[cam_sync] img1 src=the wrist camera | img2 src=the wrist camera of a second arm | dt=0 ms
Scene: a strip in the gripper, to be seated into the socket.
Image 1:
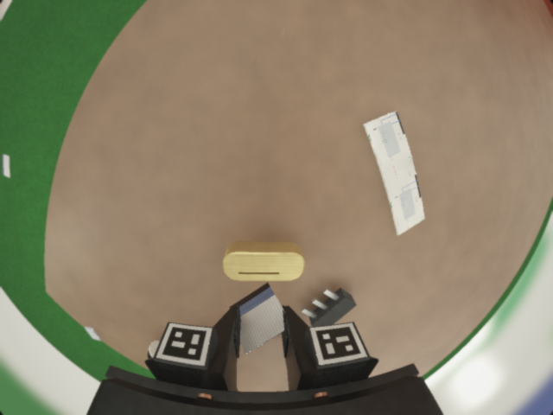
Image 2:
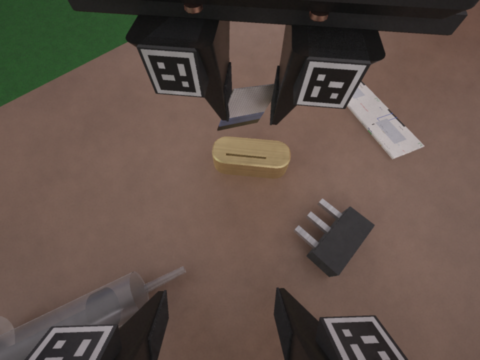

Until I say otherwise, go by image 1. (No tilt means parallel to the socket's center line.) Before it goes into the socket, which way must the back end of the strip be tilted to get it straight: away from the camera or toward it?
The back end must be tilted 3° toward the camera.
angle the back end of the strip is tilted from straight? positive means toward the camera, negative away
-3°
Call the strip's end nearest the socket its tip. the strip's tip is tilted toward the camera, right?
yes
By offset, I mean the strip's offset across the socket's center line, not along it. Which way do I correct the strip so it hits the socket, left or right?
right
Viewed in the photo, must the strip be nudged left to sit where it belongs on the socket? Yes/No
No
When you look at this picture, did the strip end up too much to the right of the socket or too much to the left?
left
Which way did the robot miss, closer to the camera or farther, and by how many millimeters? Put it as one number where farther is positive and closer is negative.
-2.6 mm
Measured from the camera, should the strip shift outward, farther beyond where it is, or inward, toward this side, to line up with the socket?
Outward
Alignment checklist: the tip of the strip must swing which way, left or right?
right
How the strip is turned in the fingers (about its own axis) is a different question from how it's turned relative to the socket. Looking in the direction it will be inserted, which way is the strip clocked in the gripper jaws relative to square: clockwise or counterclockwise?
Counterclockwise
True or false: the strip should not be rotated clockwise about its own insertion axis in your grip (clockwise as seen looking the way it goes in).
False
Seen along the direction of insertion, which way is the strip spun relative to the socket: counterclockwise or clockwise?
It's spun counterclockwise.
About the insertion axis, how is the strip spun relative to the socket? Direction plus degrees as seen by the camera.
CCW 31°
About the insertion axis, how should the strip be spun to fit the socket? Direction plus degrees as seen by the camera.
CW 31°
